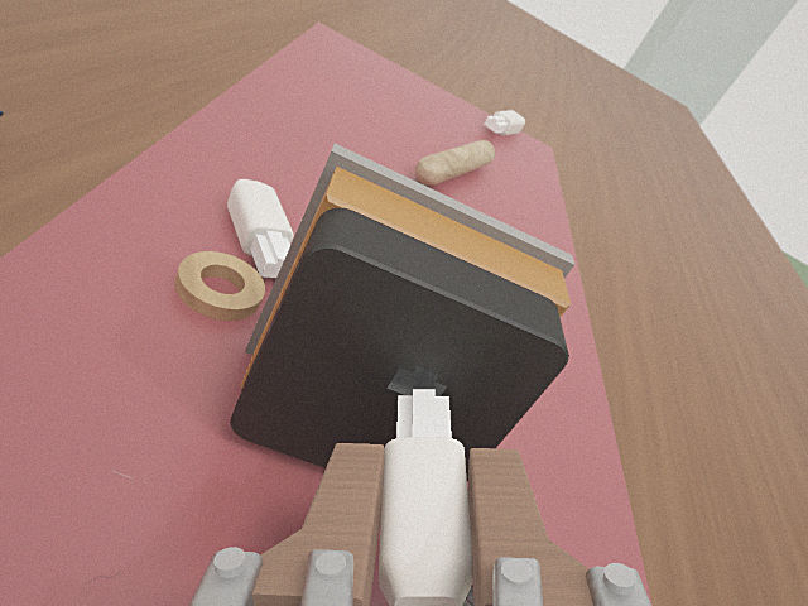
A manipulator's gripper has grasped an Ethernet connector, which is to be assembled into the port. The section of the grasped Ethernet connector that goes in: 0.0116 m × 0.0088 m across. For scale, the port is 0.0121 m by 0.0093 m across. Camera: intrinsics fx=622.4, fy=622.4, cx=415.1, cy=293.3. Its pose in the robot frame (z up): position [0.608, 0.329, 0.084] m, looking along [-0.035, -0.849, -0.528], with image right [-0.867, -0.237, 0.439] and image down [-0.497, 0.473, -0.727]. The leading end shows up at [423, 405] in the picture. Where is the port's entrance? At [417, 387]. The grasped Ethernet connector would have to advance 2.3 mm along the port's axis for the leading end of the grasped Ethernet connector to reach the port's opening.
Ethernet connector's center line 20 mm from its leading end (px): [424, 476]
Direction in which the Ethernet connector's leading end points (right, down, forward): [0.00, -0.59, 0.81]
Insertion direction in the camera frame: [0.04, -0.57, 0.82]
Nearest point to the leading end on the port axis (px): [416, 394]
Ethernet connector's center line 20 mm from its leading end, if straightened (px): [419, 475]
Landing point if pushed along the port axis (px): [423, 398]

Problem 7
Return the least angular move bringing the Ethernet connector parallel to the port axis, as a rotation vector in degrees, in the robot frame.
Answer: [0, 0, -3]

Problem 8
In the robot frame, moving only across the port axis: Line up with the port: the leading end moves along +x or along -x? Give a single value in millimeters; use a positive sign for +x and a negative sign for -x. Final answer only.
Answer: +3

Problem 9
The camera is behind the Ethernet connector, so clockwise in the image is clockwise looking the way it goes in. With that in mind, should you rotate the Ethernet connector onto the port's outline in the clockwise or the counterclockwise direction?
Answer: Rotate it in the clockwise direction.

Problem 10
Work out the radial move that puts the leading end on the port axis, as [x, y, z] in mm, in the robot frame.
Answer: [2.8, 0.6, 2.4]

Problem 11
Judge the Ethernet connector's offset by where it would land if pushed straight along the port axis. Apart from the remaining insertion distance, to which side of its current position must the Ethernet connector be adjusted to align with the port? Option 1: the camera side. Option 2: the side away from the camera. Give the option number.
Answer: 1

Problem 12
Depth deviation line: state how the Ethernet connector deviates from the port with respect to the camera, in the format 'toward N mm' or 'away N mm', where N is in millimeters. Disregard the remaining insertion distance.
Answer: away 3 mm

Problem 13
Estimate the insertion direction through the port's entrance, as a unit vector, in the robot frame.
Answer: [0.22, -0.98, 0.00]

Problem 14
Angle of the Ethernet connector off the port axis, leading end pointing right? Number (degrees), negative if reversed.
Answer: -2.7

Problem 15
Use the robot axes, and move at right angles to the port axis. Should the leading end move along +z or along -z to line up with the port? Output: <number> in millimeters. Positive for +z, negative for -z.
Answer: +2
